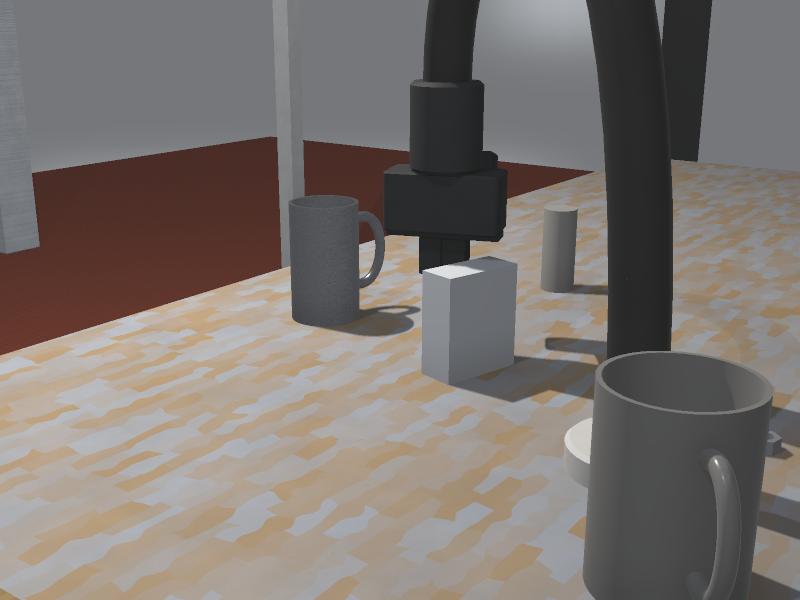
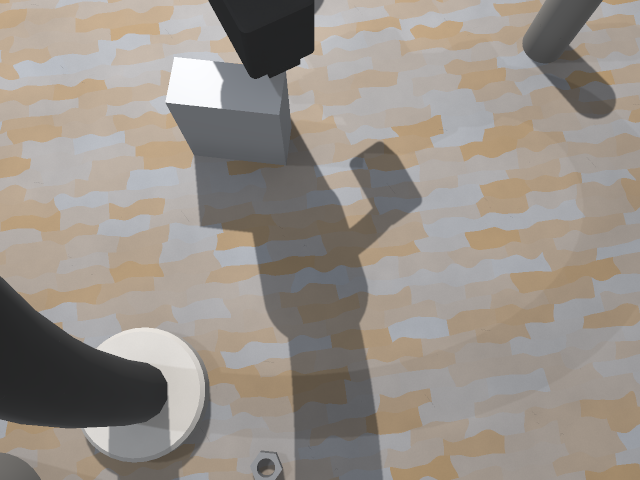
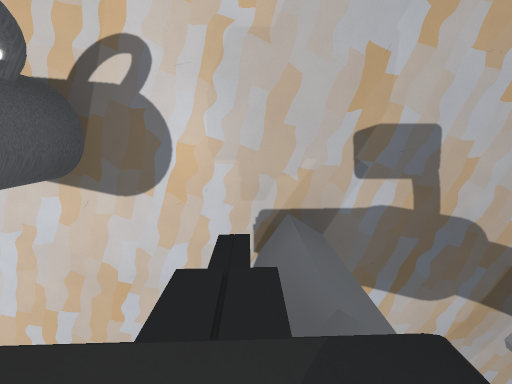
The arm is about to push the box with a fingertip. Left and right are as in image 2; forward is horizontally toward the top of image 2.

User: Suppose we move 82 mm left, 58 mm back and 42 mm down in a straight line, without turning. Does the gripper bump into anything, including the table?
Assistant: Yes.
